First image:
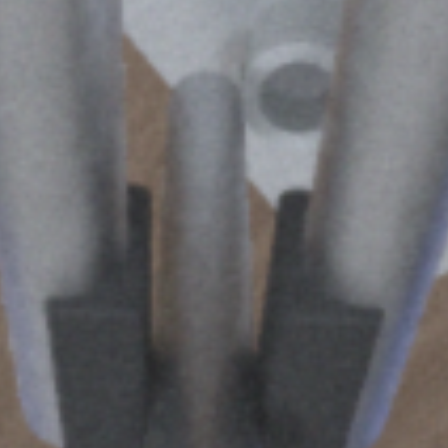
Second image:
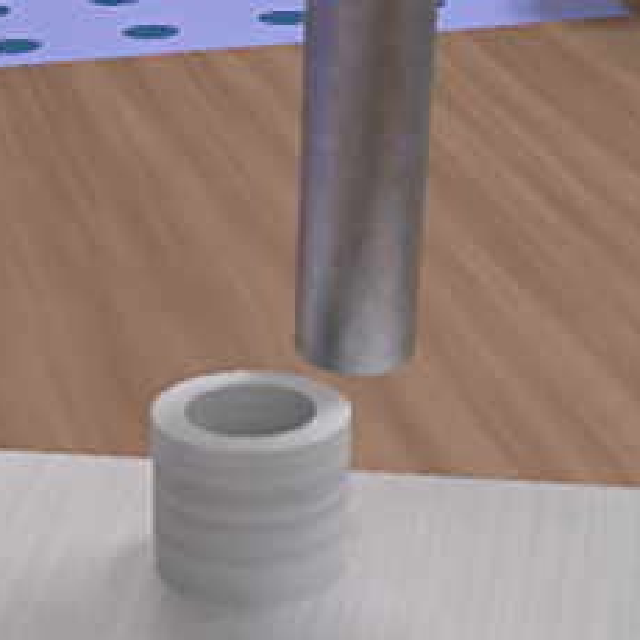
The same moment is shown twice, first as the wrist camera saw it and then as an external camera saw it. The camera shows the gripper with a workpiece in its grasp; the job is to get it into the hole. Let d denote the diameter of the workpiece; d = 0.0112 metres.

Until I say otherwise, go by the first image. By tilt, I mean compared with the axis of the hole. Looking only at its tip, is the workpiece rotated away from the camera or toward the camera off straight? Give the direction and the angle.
Away from the camera, 8°

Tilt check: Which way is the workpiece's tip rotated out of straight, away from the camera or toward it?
The tip is rotated 8° away from the camera.

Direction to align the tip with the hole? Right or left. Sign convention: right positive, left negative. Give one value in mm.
13.6

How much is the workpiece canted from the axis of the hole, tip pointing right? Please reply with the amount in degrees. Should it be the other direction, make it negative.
-5

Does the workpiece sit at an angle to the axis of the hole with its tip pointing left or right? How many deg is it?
5 deg left

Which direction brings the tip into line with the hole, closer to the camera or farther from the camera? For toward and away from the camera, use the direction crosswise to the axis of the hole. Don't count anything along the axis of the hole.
closer
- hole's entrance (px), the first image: (299, 98)
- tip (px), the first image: (205, 106)
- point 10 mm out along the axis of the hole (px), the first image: (295, 134)
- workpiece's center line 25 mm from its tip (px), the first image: (205, 182)
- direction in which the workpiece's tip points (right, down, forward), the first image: [0.06, -0.60, 0.79]
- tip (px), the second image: (354, 343)
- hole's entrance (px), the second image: (250, 410)
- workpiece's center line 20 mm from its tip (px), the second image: (364, 146)
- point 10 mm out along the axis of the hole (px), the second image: (251, 305)
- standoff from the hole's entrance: 2.3 mm
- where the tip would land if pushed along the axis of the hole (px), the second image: (354, 366)
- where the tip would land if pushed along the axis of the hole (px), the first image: (207, 98)

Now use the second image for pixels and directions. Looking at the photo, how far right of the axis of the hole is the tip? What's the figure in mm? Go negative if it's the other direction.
9.3

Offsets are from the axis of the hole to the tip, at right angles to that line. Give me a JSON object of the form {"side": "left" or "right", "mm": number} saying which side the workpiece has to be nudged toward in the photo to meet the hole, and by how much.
{"side": "left", "mm": 9.3}
